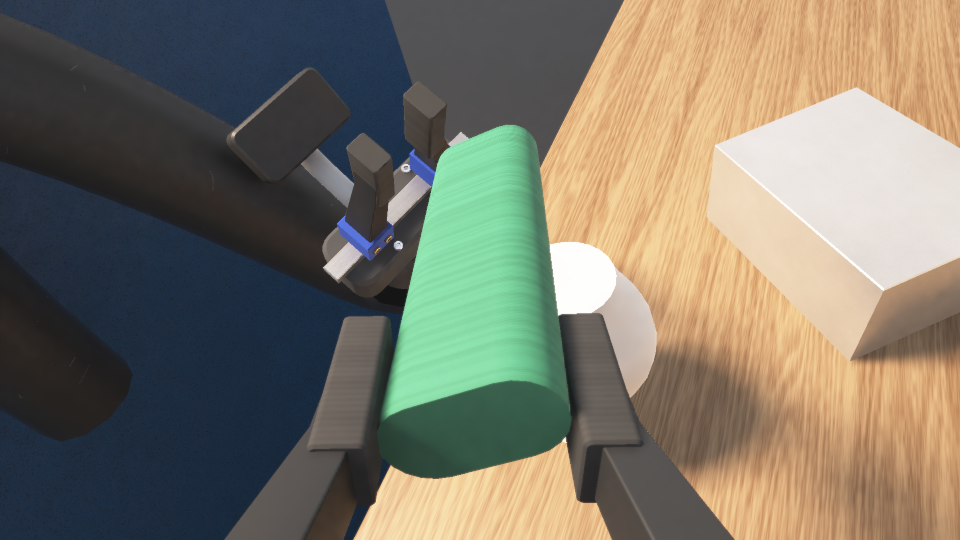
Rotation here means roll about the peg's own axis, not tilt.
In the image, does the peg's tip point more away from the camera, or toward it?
away
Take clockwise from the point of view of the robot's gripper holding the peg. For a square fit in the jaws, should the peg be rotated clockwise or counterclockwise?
clockwise
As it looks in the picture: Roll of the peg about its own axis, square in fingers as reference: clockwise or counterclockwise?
counterclockwise
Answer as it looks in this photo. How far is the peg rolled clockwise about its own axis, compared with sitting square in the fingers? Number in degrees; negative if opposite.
-23
